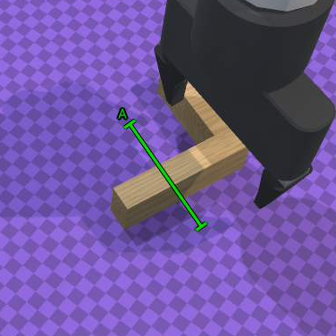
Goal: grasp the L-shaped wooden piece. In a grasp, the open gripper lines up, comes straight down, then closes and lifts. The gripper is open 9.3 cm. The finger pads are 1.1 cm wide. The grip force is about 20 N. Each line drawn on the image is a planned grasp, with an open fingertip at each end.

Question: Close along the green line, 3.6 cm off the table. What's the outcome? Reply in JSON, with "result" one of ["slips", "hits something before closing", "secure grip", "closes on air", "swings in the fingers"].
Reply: {"result": "closes on air"}
